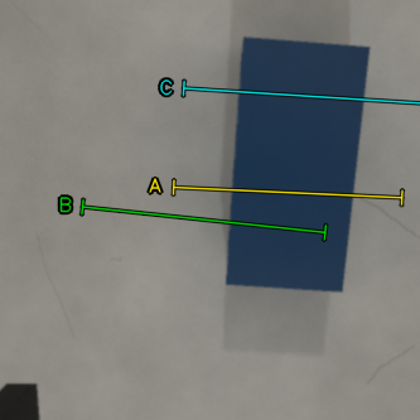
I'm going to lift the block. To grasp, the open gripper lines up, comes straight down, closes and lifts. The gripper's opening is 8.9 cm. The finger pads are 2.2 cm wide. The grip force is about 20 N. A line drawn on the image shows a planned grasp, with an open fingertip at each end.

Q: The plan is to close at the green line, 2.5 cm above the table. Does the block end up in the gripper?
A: No
